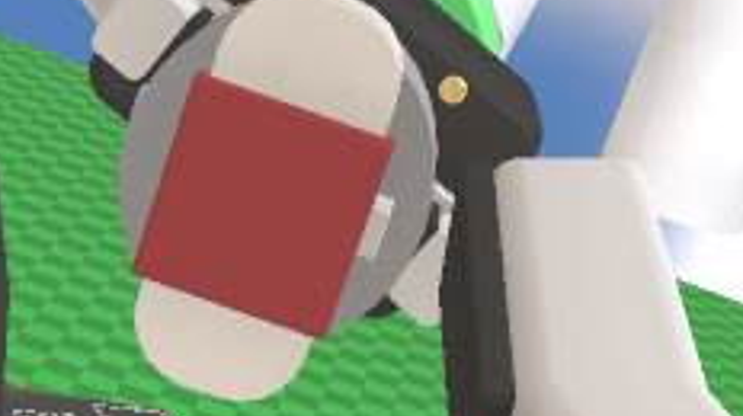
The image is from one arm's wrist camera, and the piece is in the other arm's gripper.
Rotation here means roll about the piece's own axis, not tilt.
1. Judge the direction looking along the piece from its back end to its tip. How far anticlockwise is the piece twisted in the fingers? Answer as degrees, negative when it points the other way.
-20.9
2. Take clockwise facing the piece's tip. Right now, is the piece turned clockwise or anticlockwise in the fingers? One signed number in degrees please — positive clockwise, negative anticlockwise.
-20.9
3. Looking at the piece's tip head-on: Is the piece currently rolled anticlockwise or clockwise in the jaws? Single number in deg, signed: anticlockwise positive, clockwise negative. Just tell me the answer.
20.9
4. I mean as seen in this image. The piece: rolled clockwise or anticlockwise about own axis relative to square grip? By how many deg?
anticlockwise, 20.9°
